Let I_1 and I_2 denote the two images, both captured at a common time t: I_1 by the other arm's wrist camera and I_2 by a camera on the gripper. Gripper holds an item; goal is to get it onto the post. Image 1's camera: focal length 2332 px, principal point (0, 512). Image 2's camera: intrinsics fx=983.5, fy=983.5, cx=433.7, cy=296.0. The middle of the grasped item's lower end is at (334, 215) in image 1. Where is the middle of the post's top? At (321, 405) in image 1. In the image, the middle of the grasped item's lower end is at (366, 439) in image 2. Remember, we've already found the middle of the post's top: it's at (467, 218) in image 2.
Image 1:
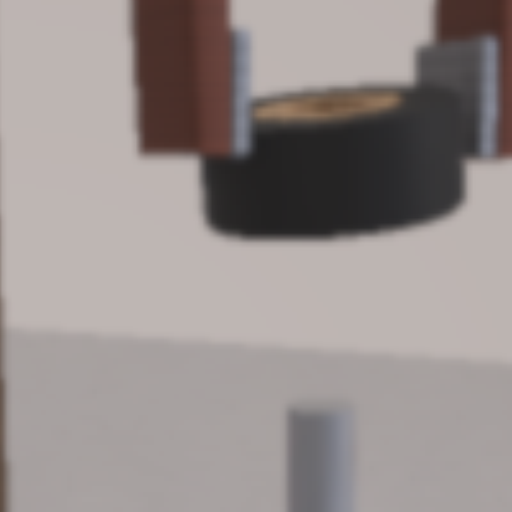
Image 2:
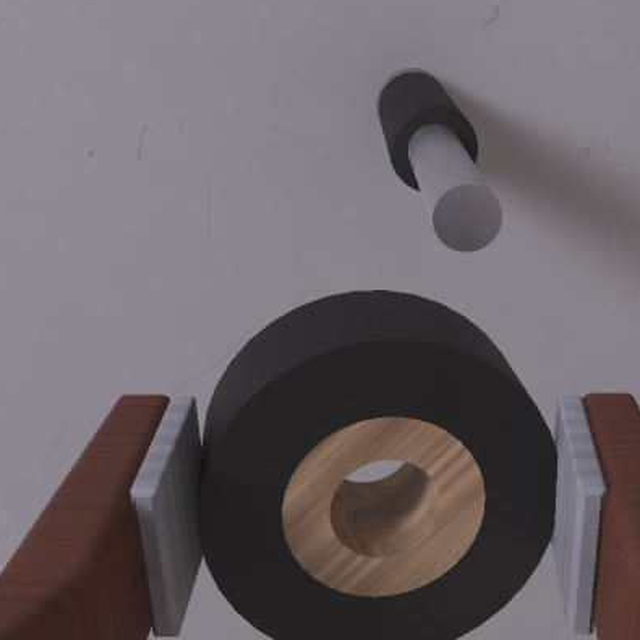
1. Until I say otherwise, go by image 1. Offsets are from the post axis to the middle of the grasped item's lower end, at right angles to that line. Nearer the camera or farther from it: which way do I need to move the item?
Nearer the camera.
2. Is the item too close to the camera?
No.
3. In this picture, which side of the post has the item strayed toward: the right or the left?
It has strayed toward the right.
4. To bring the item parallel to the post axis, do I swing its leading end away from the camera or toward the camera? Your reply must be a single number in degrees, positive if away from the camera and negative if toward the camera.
-2.9
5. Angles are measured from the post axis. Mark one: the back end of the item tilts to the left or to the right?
left
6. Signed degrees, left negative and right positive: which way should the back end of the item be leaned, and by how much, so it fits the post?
+4.4°
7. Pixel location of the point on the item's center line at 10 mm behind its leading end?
(328, 137)
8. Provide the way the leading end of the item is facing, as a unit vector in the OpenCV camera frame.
[0.11, 0.95, 0.29]
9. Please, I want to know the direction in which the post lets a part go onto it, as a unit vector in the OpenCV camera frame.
[0.03, 0.97, 0.26]
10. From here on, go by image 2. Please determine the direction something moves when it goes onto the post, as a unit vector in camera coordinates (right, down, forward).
[-0.09, -0.33, 0.94]
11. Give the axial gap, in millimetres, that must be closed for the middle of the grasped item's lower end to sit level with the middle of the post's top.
20.1 mm
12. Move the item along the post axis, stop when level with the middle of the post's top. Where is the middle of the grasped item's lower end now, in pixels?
(361, 362)
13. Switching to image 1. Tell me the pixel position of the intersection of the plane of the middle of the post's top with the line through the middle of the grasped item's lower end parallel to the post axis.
(333, 369)
